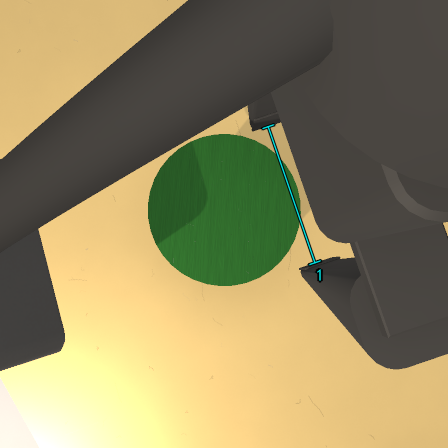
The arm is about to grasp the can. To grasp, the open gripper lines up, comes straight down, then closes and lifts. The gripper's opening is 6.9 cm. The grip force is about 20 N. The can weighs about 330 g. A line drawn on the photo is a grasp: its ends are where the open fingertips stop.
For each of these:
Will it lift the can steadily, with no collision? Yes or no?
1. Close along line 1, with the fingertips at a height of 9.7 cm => No
